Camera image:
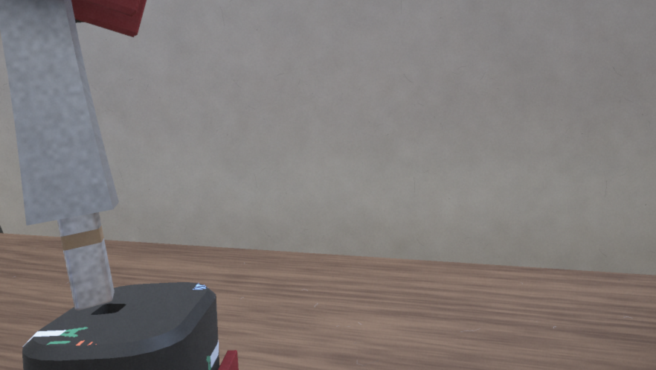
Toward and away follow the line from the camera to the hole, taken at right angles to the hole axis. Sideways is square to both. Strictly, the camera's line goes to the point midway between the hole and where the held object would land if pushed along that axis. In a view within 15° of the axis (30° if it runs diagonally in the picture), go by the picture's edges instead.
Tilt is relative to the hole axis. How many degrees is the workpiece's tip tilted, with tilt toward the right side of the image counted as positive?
6.8°
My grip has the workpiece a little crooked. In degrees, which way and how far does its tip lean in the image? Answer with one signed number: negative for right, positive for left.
-6.8°
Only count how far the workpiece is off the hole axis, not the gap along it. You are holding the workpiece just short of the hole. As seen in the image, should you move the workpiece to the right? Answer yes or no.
Yes
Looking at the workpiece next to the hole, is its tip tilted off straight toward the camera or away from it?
Its tip is tilted off toward the camera.
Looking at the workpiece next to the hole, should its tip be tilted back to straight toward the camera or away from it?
Its tip should be tilted back away from the camera.
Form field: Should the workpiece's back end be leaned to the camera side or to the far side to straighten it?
The back end should be leaned 3.4° to the camera side.
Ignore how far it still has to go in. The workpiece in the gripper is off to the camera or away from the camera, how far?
To the camera, 27.0 mm.
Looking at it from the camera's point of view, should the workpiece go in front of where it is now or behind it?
behind
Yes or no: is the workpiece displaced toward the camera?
Yes
